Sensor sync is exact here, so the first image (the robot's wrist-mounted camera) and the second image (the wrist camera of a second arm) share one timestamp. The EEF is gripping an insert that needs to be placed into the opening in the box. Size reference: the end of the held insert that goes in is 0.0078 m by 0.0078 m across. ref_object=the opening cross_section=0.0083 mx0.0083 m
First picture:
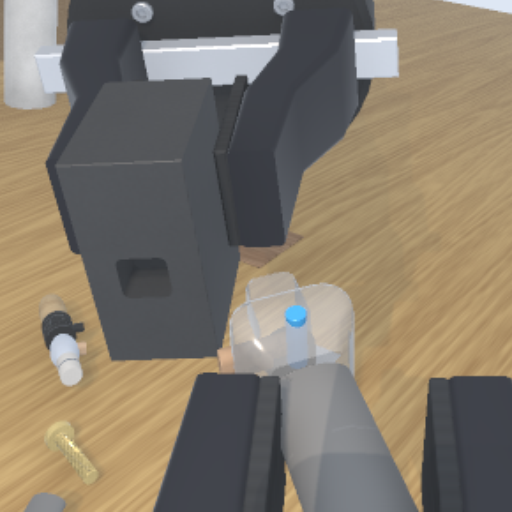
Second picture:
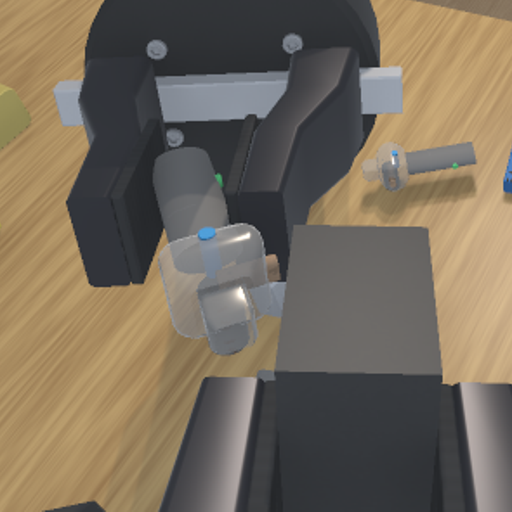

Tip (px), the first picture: [267, 289]
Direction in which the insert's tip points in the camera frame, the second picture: [0.34, 0.46, -0.82]
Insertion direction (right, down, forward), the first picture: [0.01, -0.48, 0.88]
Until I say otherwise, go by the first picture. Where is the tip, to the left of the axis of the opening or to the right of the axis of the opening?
Right
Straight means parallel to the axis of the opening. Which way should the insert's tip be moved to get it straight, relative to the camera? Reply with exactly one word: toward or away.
toward
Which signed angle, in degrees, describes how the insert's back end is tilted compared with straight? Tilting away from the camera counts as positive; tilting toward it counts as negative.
-7°
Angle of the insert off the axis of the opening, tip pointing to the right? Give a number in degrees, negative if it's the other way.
-21
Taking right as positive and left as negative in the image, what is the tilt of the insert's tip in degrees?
-21°
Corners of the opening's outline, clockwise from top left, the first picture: [113, 259], [165, 257], [174, 296], [124, 298]
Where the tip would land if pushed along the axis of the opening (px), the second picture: [233, 343]
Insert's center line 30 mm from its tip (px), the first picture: [330, 439]
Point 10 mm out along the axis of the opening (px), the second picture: [360, 291]
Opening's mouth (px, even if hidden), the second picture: [360, 337]
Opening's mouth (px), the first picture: [144, 278]
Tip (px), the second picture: [235, 337]
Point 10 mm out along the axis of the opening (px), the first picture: [128, 324]
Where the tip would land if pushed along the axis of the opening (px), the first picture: [268, 283]
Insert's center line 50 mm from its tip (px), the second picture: [181, 168]
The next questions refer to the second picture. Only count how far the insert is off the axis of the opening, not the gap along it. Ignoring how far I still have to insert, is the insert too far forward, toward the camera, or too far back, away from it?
It's too far back.
